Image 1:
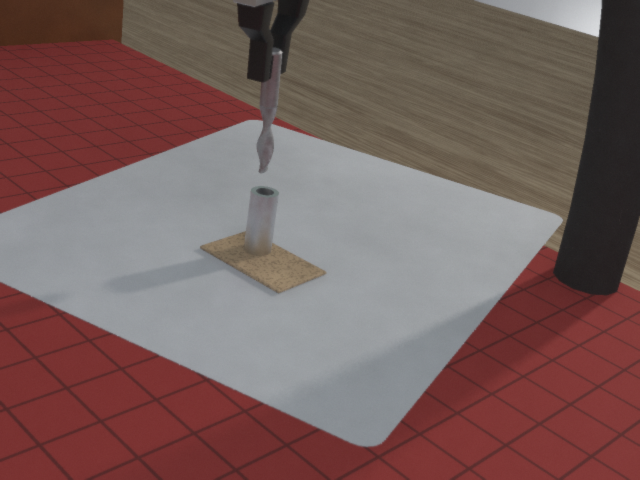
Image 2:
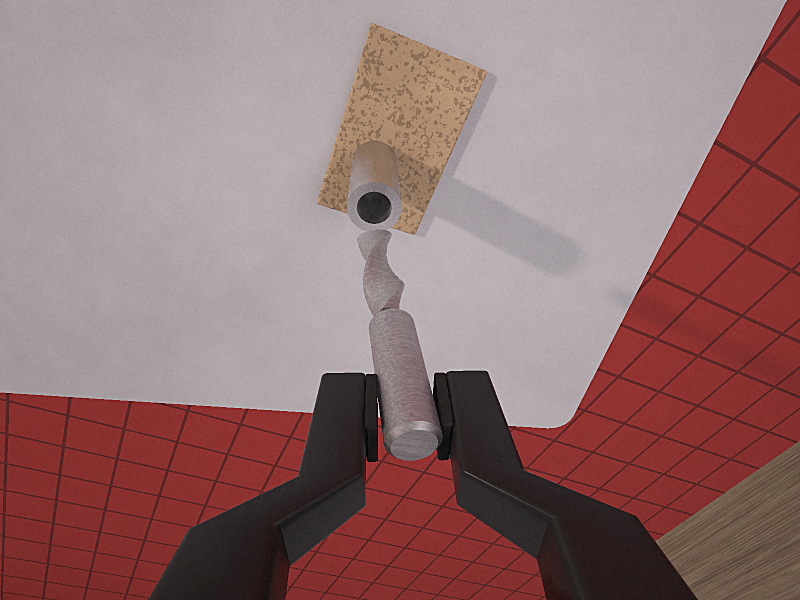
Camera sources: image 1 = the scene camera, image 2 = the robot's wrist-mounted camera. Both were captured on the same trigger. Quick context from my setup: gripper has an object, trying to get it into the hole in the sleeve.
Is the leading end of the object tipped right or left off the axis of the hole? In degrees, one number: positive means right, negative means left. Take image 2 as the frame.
-5
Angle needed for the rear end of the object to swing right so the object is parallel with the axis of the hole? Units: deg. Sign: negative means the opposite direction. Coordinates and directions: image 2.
-5
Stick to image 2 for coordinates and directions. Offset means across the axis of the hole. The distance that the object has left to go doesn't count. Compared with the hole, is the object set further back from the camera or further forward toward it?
Further back
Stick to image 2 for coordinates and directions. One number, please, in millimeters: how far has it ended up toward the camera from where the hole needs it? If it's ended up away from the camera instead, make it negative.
-3.2 mm
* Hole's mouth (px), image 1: [265, 191]
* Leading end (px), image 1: [263, 169]
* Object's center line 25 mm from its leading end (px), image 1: [266, 135]
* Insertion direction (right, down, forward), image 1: [-0.15, 0.90, 0.42]
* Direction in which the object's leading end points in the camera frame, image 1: [-0.10, 0.86, 0.50]
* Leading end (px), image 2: [374, 236]
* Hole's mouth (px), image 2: [374, 208]
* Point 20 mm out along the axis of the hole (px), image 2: [374, 235]
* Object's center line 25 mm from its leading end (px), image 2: [382, 279]
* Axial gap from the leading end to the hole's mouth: 14.7 mm
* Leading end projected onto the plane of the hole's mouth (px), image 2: [374, 216]
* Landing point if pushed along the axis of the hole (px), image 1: [260, 190]
